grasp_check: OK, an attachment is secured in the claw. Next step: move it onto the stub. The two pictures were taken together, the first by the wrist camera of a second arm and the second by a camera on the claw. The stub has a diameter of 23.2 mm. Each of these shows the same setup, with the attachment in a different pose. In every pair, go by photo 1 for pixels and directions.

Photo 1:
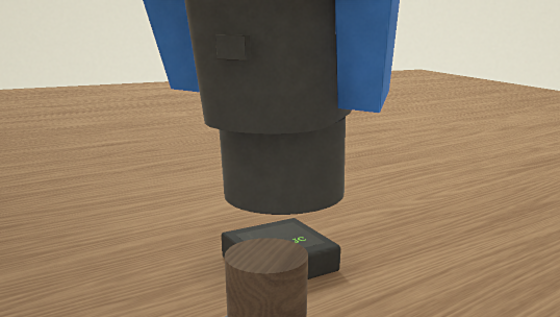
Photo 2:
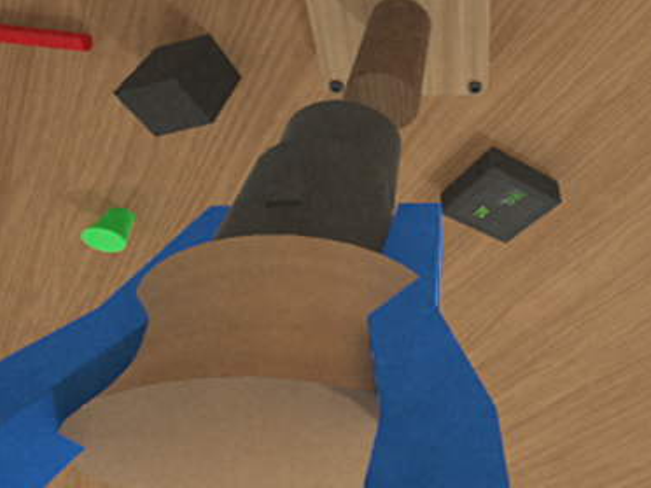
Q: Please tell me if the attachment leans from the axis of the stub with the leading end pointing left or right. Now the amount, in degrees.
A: right, 2°
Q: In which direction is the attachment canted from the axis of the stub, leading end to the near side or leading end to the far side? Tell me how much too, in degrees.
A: near side, 1°
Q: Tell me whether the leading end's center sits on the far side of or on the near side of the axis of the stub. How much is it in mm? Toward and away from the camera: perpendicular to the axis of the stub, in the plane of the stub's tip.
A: near side, 5.2 mm
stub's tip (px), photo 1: (266, 254)
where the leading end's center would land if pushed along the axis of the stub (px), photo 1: (284, 262)

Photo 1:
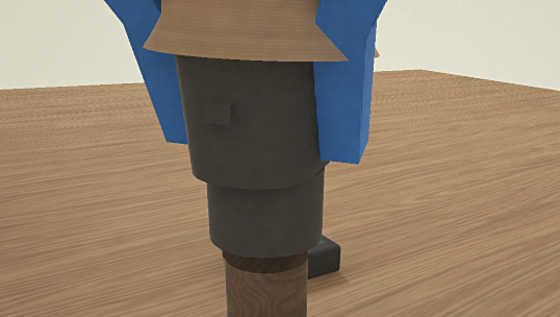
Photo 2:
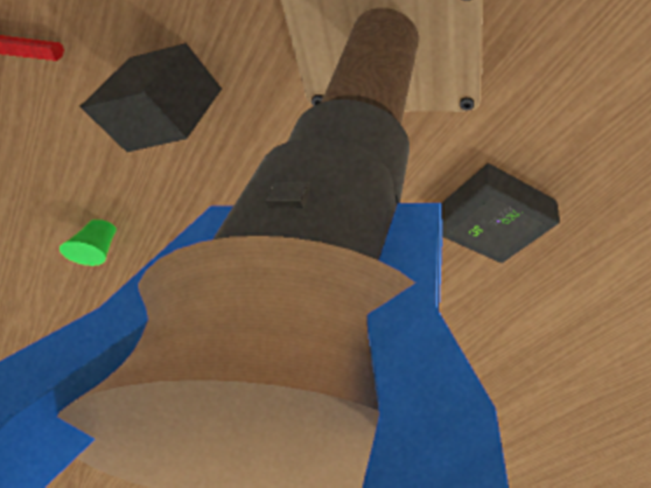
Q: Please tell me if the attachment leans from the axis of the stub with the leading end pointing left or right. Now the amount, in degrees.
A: 0°
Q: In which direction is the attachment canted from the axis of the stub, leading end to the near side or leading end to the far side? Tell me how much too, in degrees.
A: 0°
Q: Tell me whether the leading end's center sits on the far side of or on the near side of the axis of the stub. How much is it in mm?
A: 0.0 mm
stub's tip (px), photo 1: (266, 254)
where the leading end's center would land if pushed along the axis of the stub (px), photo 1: (266, 254)

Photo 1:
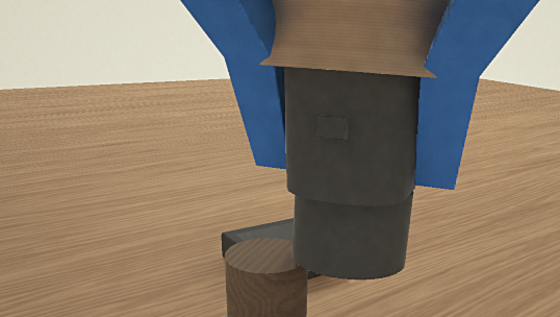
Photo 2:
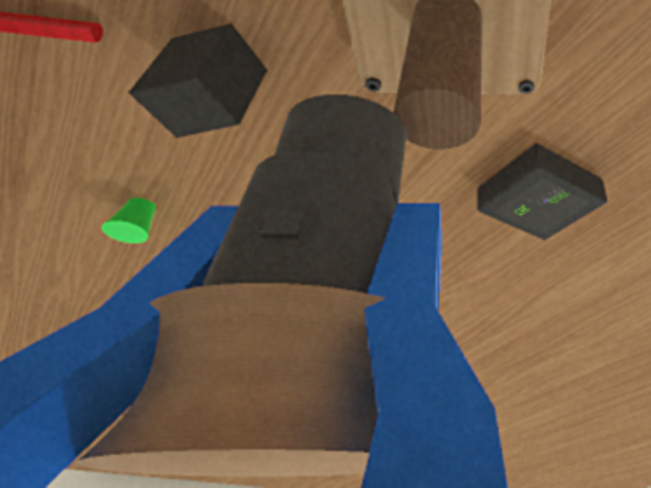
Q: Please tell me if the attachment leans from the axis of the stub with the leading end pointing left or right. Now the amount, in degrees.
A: left, 2°
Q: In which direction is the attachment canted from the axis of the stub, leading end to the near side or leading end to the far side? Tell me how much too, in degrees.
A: near side, 6°
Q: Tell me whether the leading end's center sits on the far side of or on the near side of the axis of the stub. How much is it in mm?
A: near side, 5.8 mm
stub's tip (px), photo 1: (266, 254)
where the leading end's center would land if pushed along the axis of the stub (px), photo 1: (347, 265)

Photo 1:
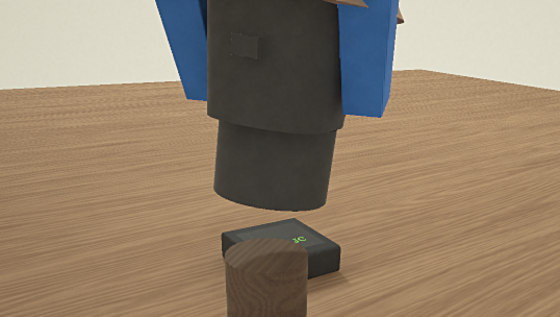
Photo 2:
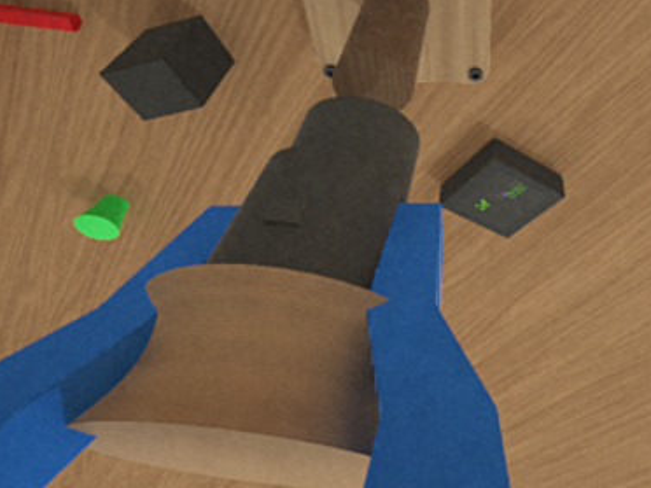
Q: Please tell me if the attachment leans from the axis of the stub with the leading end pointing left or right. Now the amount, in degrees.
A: left, 7°
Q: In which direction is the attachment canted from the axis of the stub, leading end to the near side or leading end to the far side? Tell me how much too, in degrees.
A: near side, 4°
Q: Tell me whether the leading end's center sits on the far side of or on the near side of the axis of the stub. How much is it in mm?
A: far side, 3.0 mm
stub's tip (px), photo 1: (266, 254)
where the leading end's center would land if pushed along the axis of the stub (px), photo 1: (270, 250)

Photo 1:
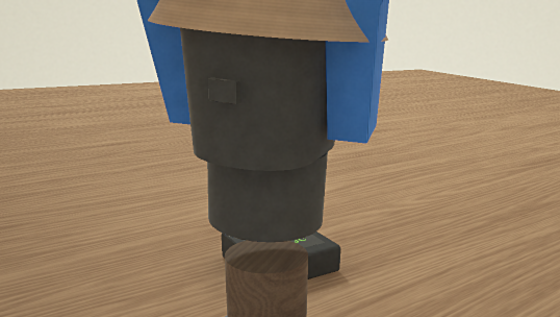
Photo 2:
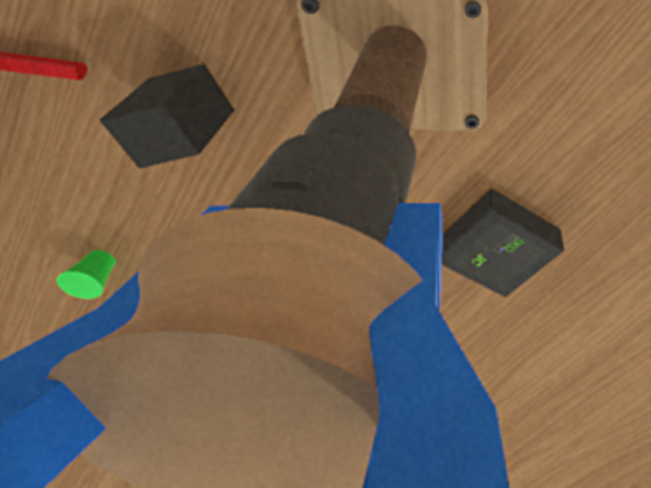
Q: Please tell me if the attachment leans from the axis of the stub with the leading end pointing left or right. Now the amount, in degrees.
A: left, 2°
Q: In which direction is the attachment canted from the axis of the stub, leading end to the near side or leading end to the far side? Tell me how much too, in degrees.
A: far side, 1°
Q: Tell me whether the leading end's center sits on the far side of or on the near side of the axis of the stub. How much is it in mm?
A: near side, 0.1 mm
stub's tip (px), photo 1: (266, 254)
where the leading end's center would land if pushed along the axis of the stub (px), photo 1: (266, 254)

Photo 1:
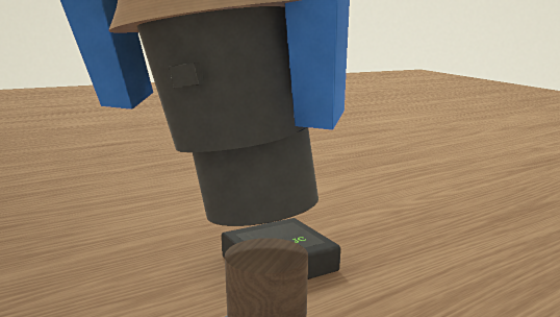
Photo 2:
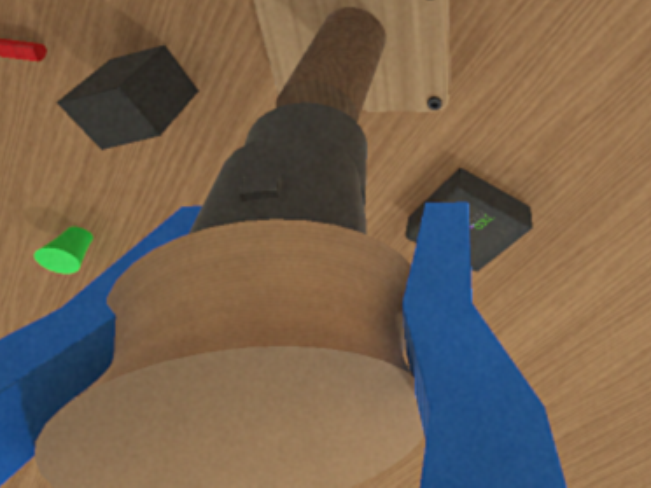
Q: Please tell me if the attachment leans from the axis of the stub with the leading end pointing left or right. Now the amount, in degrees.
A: right, 9°
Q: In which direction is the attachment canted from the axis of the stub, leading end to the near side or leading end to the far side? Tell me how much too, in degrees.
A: near side, 5°
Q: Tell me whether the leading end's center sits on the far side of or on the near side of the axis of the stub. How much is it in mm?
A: far side, 1.8 mm
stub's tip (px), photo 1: (266, 254)
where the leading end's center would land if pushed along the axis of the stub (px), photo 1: (263, 251)
